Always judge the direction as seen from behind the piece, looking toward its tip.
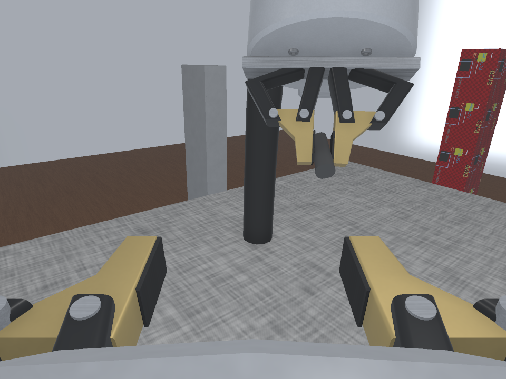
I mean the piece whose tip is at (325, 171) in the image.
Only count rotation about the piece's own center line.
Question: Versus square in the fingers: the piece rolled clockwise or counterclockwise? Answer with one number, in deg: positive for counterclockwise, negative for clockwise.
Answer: -17.6
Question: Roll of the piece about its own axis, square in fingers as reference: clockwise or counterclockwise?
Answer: clockwise
